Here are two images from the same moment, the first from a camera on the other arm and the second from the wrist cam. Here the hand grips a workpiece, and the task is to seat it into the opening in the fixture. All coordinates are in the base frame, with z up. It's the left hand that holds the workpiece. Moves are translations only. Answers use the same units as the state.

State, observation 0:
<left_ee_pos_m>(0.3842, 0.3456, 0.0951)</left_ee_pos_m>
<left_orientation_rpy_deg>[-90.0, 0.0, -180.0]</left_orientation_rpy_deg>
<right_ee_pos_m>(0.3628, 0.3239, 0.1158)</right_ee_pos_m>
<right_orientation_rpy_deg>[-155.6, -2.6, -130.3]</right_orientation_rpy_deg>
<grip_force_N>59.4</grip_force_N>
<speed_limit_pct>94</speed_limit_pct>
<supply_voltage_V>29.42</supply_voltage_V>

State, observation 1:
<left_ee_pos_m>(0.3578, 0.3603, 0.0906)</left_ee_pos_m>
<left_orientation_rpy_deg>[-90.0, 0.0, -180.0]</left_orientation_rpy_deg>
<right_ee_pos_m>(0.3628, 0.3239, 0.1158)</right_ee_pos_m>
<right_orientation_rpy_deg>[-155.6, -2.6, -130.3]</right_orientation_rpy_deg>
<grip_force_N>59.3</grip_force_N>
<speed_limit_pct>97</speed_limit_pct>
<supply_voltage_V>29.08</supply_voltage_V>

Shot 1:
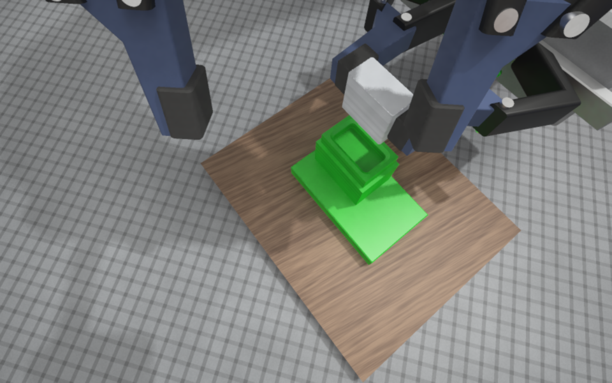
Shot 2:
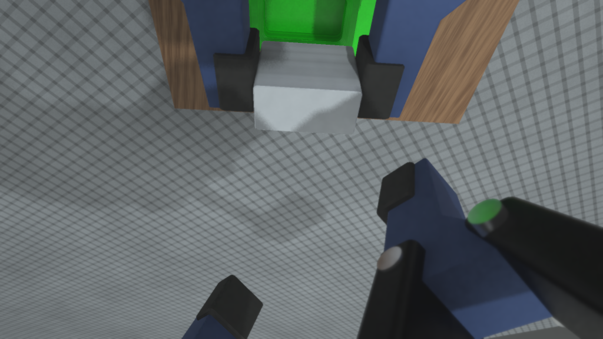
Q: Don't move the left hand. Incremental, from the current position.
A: (0.0000, 0.0000, 0.0000)

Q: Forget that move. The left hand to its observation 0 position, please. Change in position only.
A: (0.0264, -0.0147, 0.0045)
